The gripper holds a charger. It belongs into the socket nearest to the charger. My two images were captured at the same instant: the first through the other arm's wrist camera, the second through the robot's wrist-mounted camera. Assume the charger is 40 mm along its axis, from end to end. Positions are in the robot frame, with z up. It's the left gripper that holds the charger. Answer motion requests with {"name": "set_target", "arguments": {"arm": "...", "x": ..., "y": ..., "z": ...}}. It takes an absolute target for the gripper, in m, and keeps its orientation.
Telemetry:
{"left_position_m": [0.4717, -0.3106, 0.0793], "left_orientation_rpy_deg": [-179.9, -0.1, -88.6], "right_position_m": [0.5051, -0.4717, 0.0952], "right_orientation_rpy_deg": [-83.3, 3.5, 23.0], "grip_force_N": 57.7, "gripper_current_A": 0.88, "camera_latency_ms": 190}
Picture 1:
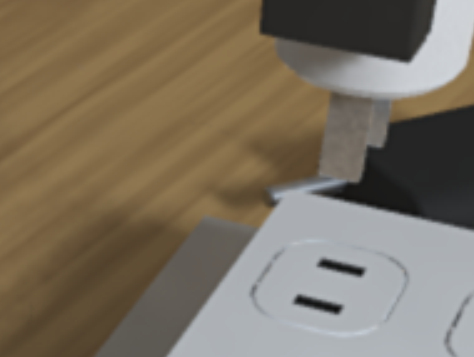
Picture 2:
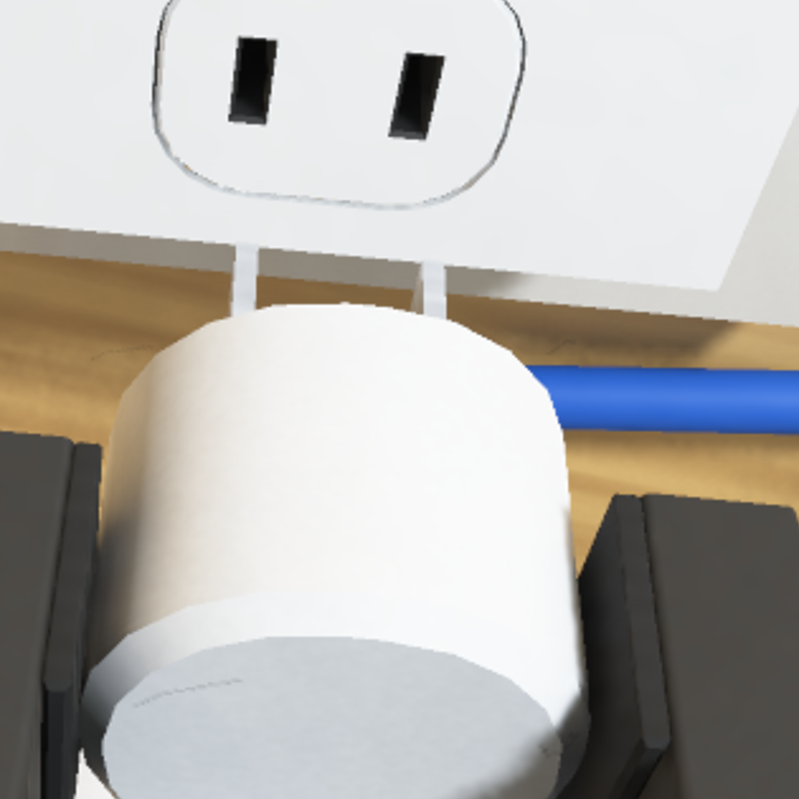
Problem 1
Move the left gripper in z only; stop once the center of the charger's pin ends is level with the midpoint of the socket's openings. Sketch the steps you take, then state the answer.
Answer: Now at [0.4717, -0.3106, 0.0793]
Move by [0.0000, 0.0000, -0.0217]
x: 0.4717 + 0.0000 = 0.4717
y: -0.3106 + 0.0000 = -0.3106
z: 0.0793 - 0.0217 = 0.0576
Final answer: {"name": "set_target", "arguments": {"arm": "left", "x": 0.4717, "y": -0.3106, "z": 0.0576}}
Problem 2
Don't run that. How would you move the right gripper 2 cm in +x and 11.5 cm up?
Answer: {"name": "set_target", "arguments": {"arm": "right", "x": 0.5251, "y": -0.4717, "z": 0.2102}}
